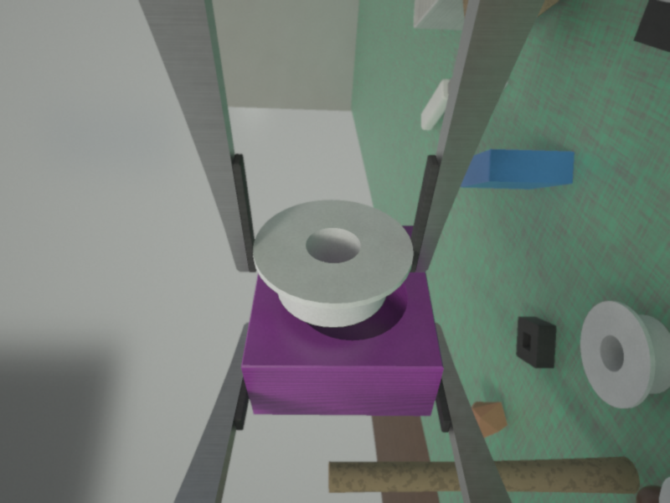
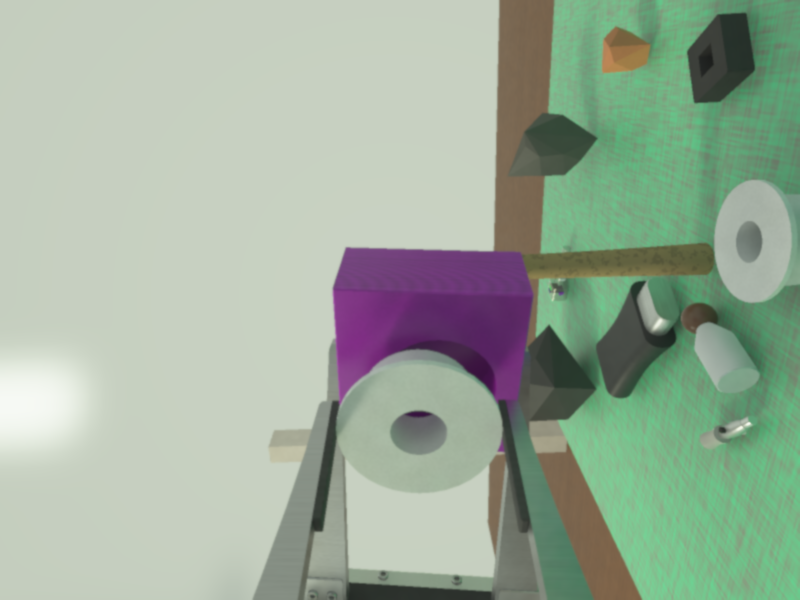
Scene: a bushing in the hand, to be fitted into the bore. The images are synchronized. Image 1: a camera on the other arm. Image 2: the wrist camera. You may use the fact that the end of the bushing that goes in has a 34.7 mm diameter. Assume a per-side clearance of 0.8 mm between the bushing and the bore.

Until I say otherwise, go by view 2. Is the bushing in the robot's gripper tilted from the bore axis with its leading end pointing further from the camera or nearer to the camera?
further

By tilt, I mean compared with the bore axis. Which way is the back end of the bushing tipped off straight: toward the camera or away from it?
The back end is tipped toward the camera.

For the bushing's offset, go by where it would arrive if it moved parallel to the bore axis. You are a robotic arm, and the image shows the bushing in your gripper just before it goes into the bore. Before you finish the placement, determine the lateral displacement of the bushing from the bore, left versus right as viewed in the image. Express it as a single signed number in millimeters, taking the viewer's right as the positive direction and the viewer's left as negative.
-6 mm

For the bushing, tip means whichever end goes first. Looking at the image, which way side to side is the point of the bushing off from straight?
Left

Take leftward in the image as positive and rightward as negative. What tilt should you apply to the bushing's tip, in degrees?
-2°

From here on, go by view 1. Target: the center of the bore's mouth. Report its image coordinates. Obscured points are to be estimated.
(351, 293)

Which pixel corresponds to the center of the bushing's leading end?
(332, 284)

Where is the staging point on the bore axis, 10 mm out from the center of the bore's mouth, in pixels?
(351, 272)

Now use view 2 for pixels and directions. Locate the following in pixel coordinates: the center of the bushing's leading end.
(418, 397)

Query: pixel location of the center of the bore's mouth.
(438, 387)

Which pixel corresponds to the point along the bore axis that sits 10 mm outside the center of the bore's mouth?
(438, 409)

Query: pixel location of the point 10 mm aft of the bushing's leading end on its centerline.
(418, 418)

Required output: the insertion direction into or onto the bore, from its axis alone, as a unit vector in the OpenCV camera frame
[0.07, -0.50, 0.86]

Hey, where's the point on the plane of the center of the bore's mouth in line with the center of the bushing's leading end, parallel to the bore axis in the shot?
(418, 387)

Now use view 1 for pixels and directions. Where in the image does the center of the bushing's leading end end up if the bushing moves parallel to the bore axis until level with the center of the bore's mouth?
(332, 294)

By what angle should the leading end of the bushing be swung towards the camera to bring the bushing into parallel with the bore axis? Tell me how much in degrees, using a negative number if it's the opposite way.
-3
